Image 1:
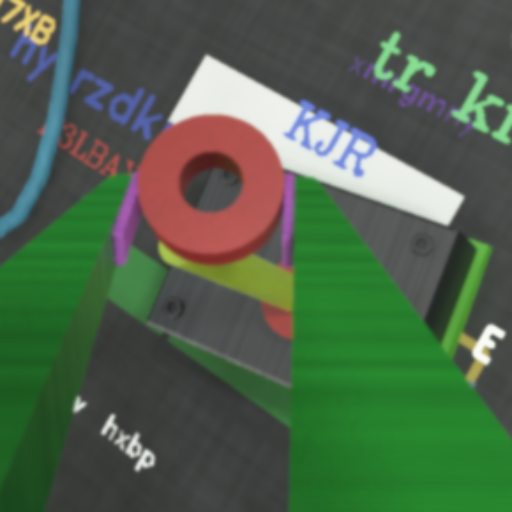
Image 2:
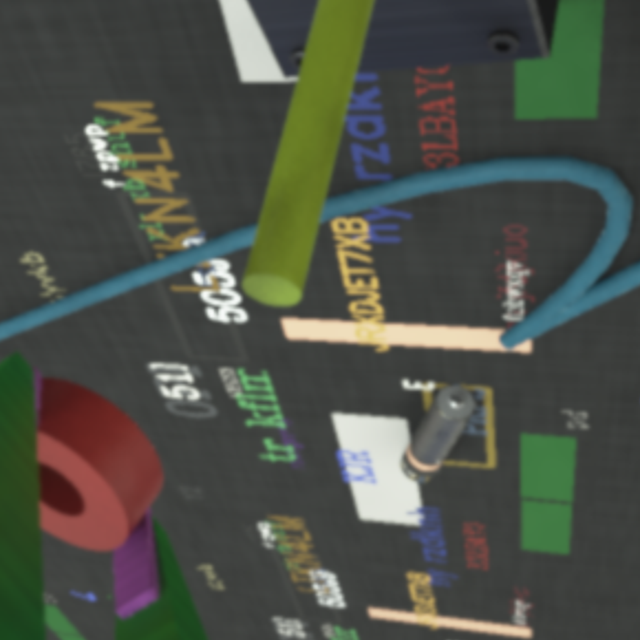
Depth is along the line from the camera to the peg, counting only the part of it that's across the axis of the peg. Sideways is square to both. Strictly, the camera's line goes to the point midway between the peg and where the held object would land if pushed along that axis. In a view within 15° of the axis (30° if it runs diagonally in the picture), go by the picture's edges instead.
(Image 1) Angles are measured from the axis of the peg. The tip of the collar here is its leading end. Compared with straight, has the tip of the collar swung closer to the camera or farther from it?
farther

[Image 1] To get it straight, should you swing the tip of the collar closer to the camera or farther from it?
closer

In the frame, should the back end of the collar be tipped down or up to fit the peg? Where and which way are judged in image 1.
down

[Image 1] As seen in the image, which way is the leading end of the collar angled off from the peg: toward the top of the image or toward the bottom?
bottom

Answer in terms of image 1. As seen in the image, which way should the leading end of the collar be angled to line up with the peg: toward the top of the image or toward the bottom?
top

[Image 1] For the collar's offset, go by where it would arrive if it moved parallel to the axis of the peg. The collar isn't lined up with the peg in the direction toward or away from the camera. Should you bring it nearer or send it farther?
Farther

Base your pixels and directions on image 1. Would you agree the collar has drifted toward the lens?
Yes
